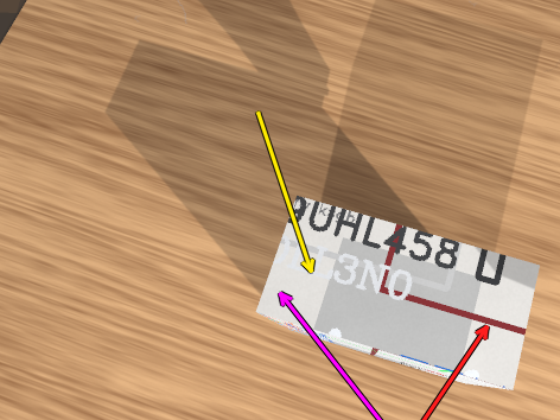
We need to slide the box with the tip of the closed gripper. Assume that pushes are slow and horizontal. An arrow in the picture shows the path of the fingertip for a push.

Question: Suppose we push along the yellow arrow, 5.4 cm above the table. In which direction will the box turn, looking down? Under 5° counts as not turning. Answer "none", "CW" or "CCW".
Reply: CCW
